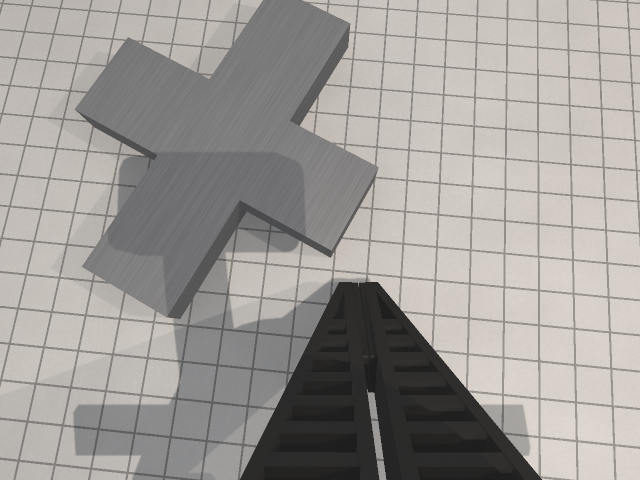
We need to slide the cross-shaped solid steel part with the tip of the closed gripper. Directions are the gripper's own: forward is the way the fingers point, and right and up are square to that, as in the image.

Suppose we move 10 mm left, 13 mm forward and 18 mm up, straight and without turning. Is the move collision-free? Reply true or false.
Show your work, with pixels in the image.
Path of the gripper's tip: [357, 297] to [322, 221]
Height above the table: 5 mm to 5 mm
After 10 mm, a finger hits the cross-shaped solid steel part at [331, 251].
Answer: false

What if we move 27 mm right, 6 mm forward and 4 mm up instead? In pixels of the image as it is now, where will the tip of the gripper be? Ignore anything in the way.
[448, 275]

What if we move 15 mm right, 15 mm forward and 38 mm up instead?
[413, 153]

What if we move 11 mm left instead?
[318, 297]
